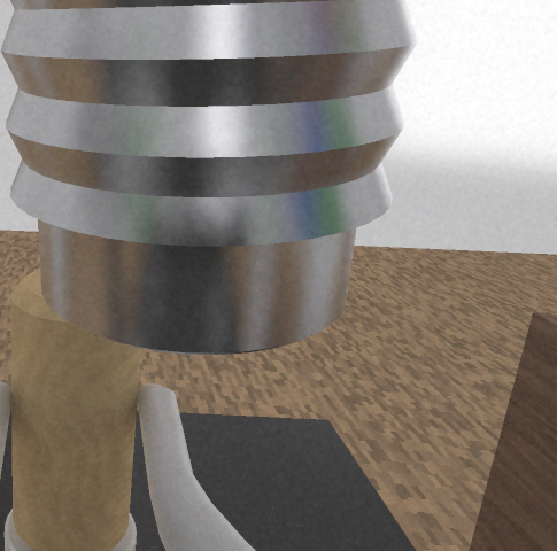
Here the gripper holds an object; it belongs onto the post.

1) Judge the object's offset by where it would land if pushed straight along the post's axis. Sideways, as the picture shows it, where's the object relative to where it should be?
Too far right
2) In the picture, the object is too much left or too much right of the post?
Too much right
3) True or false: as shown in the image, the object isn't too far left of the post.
True
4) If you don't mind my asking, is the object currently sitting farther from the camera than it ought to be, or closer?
closer
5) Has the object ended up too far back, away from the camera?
No
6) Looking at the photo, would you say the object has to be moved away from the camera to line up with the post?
Yes
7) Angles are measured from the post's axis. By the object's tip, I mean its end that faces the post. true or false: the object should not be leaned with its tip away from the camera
true
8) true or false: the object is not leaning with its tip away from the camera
false
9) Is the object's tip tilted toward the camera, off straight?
No.
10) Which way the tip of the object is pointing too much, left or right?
It points too much to the right.
